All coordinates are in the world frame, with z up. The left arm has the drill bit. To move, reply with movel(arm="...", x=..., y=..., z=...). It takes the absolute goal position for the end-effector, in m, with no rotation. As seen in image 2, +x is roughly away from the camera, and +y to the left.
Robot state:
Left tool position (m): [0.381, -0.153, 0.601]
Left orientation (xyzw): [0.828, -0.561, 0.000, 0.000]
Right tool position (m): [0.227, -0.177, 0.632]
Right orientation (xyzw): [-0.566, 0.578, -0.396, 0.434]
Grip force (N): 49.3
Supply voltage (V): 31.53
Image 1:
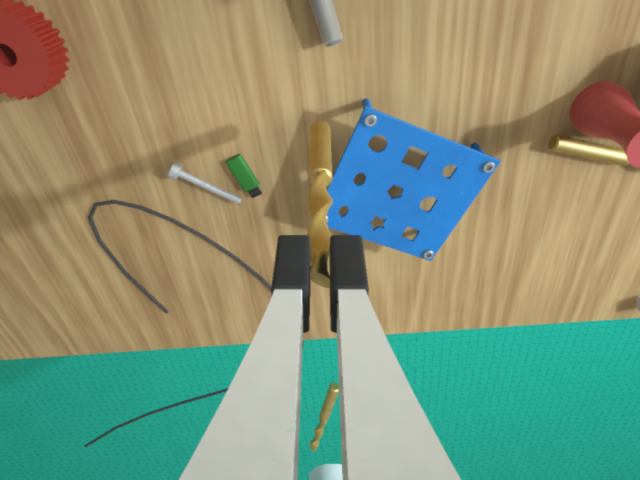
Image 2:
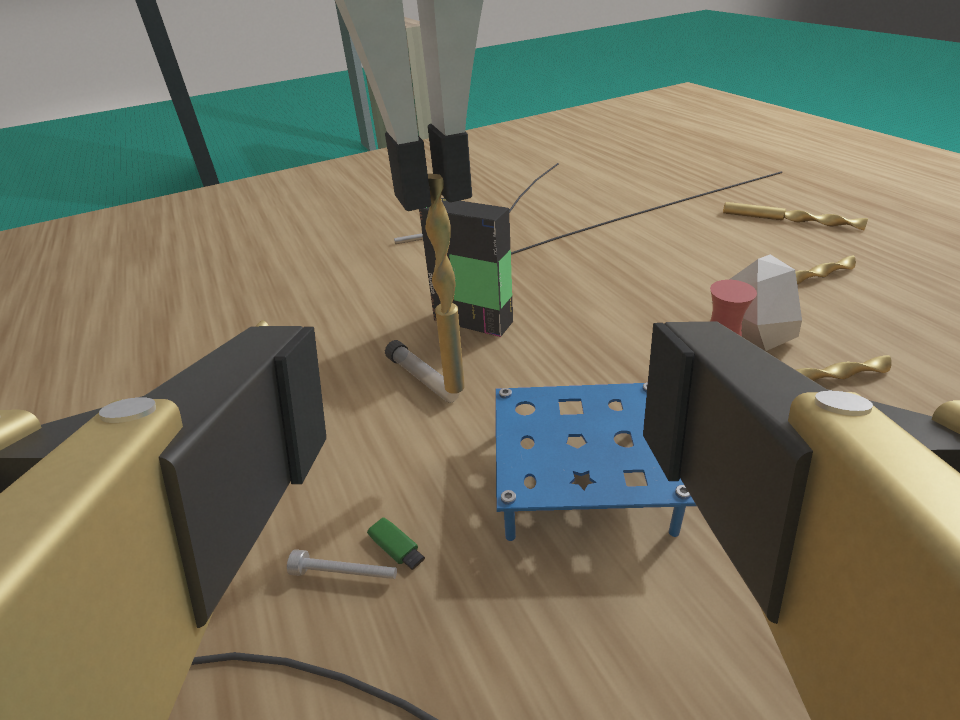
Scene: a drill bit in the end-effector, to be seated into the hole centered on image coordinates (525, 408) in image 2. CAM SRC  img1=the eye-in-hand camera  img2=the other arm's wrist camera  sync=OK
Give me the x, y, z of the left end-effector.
[0.381, -0.153, 0.601]
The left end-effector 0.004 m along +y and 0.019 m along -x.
movel(arm="left", x=0.362, y=-0.149, z=0.601)
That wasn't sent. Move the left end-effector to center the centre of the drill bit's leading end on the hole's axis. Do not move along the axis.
movel(arm="left", x=0.379, y=-0.189, z=0.601)
